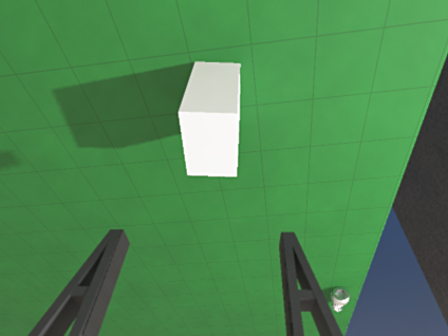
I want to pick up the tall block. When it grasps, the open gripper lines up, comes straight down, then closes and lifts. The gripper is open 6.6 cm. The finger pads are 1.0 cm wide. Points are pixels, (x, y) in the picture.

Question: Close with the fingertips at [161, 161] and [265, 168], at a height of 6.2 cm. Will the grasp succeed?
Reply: Yes.
